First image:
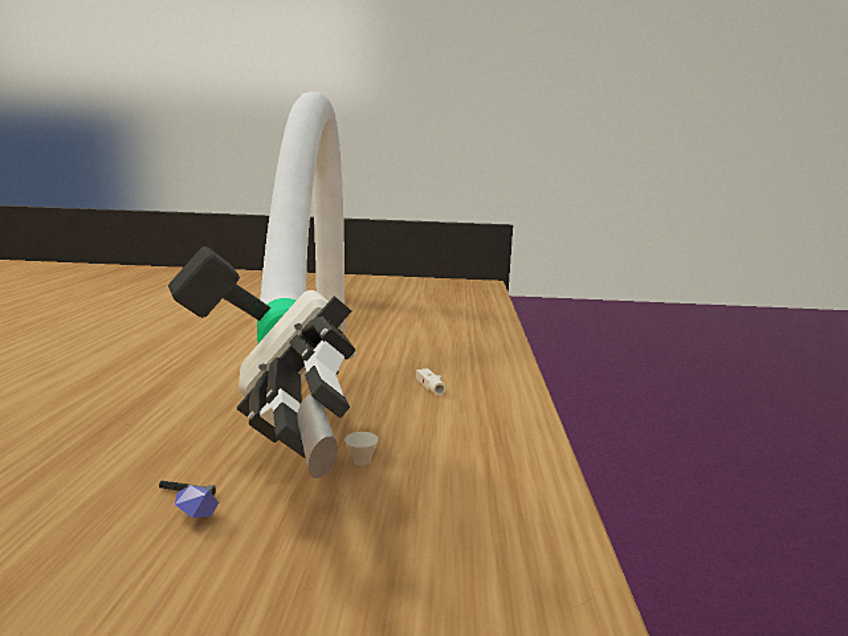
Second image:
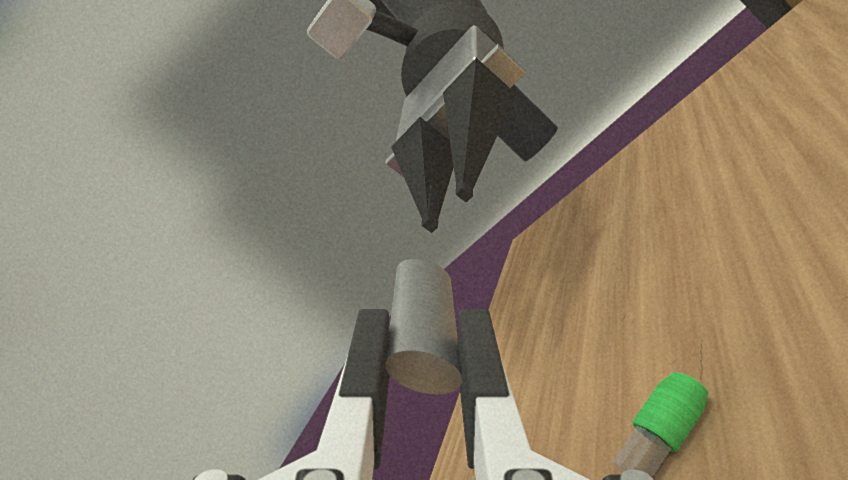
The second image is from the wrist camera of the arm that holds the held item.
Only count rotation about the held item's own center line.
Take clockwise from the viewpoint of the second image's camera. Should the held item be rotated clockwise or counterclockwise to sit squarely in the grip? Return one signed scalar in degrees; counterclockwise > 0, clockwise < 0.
19

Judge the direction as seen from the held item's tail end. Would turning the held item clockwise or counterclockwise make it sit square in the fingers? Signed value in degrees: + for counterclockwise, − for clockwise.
19

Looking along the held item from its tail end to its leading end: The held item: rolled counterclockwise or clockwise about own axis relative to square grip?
clockwise
